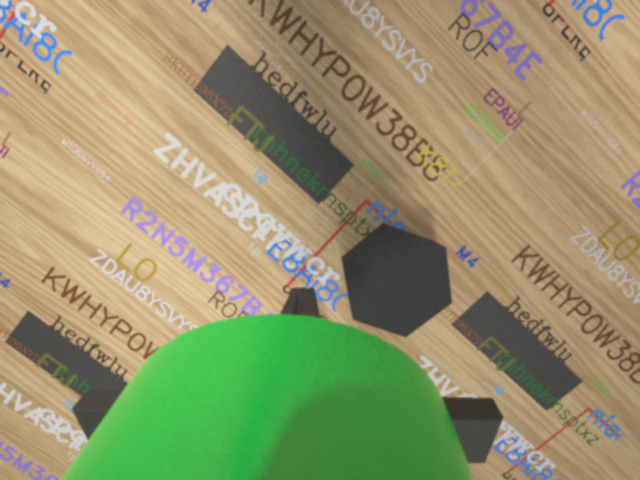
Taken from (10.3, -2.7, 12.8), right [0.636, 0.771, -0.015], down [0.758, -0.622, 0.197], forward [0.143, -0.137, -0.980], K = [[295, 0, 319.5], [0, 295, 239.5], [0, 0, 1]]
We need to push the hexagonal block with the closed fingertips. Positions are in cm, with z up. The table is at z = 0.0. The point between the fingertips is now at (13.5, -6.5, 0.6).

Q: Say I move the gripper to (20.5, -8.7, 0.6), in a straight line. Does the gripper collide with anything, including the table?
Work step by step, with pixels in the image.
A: Path of the gripper's tip: (303, 293) to (362, 426)
Height above the table: 0.6 cm to 0.6 cm
Nothing is in the way.
Answer: No
